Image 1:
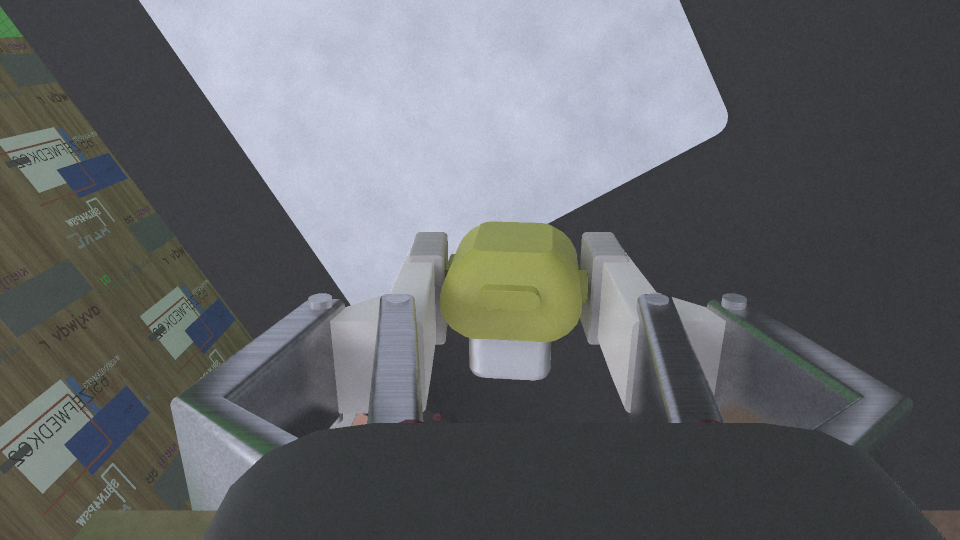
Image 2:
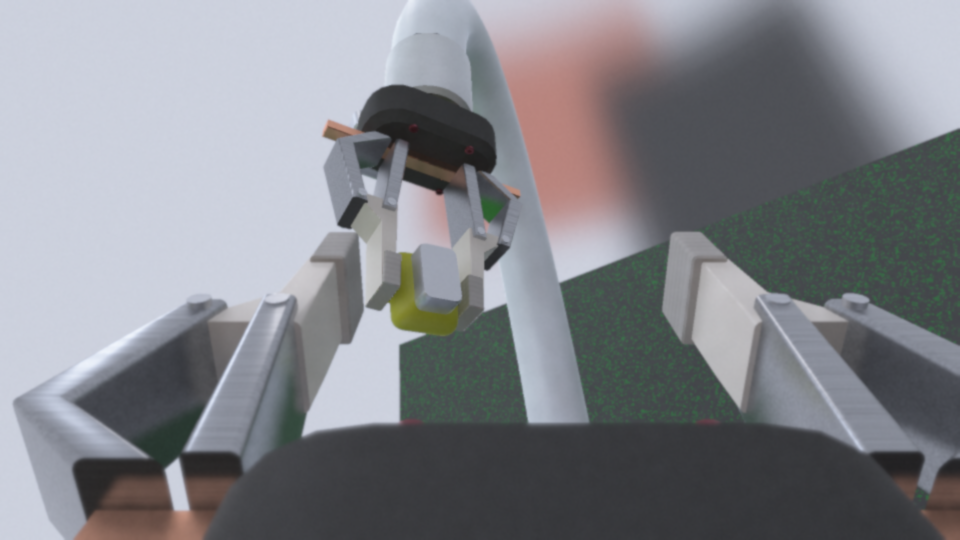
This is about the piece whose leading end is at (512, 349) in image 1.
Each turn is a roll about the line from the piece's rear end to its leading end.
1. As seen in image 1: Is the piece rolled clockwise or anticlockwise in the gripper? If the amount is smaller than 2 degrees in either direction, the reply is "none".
clockwise
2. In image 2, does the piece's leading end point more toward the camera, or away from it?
toward
